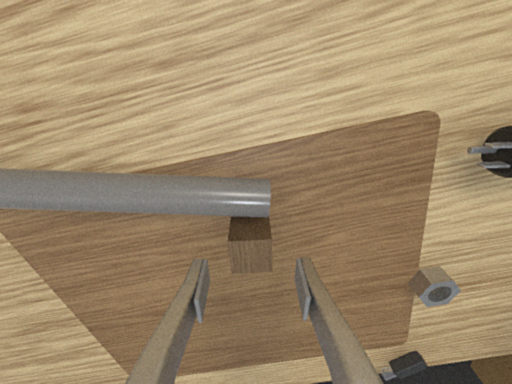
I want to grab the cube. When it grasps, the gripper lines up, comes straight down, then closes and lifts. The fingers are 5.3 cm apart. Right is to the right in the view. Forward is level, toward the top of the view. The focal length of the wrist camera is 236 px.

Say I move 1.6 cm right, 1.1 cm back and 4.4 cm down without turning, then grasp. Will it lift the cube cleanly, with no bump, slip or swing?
No.
